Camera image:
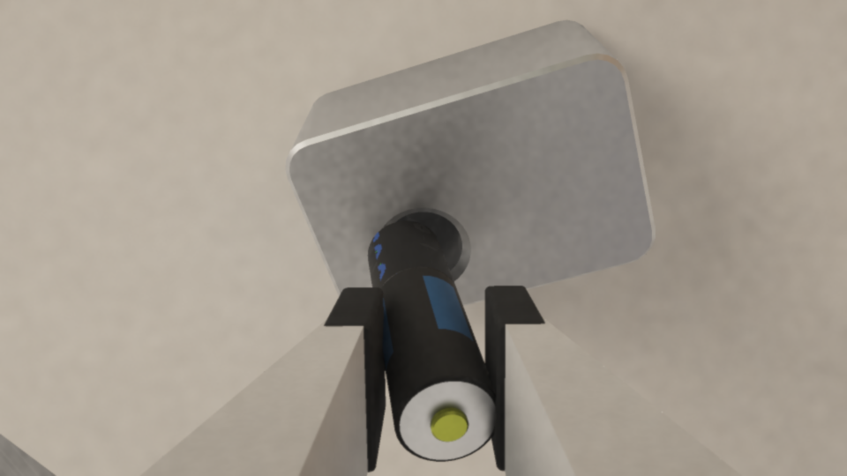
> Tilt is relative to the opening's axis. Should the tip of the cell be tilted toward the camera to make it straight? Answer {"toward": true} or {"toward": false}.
{"toward": true}
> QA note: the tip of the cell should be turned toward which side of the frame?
Right
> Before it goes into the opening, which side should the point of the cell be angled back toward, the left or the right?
It should be angled back toward the right.
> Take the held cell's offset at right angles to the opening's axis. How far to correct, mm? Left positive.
-3.7 mm
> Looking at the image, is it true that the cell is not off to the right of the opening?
Yes
